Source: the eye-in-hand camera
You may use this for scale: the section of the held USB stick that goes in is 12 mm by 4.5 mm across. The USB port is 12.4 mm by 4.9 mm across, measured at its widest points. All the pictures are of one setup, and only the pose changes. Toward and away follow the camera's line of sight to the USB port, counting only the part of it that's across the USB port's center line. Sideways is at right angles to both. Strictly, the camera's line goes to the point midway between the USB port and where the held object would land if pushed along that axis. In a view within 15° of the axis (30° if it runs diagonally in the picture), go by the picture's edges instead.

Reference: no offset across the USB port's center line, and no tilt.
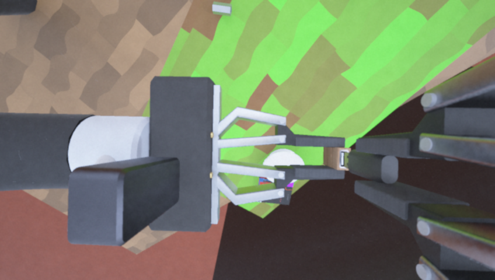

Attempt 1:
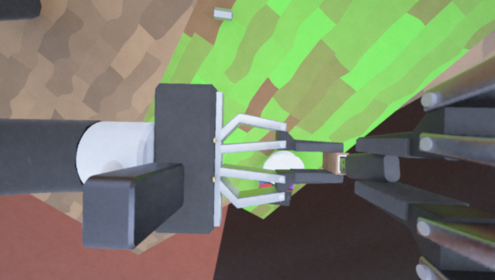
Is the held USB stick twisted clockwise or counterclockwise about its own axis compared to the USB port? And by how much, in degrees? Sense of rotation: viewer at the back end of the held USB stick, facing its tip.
1° counterclockwise

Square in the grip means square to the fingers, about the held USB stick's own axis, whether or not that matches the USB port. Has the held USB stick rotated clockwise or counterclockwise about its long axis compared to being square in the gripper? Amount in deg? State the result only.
1° counterclockwise

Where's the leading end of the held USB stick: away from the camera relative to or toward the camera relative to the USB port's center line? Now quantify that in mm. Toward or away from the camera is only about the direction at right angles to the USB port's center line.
4.7 mm toward

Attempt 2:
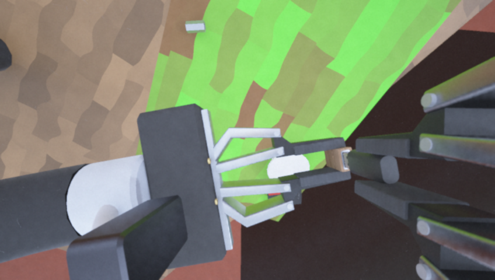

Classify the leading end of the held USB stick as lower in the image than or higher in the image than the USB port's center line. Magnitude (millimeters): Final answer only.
0.1 mm lower

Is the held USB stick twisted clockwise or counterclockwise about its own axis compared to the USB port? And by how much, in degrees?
0°

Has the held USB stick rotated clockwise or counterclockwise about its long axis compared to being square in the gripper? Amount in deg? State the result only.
11° counterclockwise

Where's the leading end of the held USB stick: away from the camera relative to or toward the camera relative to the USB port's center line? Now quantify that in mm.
0.2 mm toward

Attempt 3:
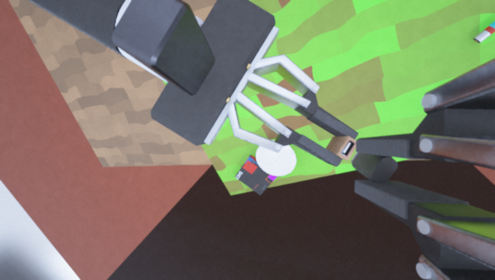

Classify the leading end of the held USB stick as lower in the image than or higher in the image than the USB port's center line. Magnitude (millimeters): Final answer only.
5.5 mm lower

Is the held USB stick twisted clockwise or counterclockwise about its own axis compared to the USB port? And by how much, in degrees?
1° counterclockwise

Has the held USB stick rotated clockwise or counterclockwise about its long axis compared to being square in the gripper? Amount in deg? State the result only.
30° clockwise

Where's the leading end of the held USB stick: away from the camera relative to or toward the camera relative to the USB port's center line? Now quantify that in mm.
1.9 mm away

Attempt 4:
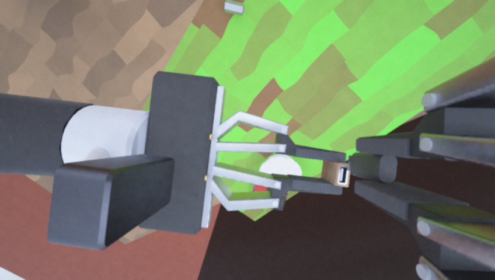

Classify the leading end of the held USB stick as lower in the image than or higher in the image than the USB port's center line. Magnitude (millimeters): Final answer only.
10.6 mm higher

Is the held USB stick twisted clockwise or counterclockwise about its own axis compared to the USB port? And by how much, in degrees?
1° clockwise

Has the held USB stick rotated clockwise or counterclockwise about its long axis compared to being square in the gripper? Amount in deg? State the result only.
6° clockwise

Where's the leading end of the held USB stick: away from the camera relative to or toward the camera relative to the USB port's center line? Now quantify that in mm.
1.7 mm away

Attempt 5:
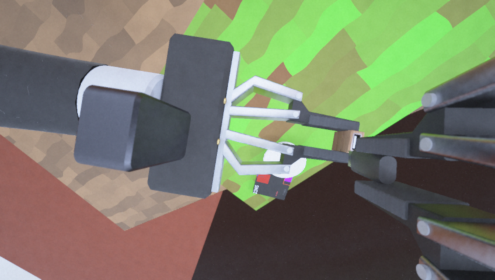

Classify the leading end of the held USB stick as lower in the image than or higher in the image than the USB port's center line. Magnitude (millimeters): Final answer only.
12.7 mm lower

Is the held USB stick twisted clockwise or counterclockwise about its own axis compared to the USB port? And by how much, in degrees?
8° counterclockwise

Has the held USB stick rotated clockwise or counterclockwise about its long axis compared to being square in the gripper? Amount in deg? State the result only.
0°

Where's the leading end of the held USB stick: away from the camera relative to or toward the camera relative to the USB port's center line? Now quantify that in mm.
3.3 mm toward

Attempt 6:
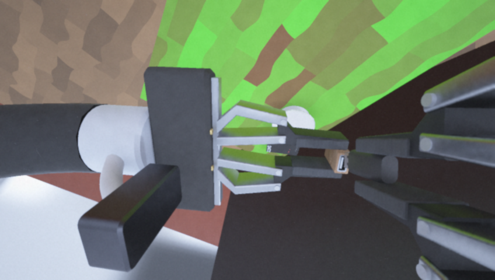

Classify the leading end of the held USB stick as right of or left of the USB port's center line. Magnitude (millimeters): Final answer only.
4.2 mm right

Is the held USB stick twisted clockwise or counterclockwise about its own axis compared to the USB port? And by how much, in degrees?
2° counterclockwise

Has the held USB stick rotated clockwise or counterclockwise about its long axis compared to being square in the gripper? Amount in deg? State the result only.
0°

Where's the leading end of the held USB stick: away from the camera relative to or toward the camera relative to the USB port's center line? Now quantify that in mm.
2.3 mm toward

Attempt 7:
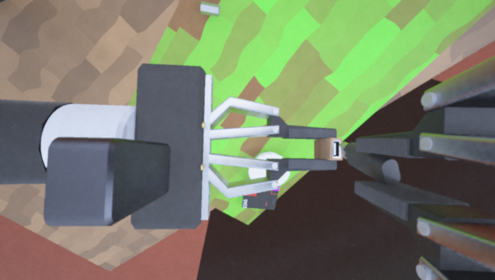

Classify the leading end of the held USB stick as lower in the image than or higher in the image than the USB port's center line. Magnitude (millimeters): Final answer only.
0.5 mm lower

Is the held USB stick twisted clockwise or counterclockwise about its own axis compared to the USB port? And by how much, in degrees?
22° counterclockwise

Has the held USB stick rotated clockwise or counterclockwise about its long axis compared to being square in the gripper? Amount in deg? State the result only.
22° counterclockwise

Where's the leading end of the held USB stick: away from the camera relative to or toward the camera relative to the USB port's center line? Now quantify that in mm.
1.6 mm away
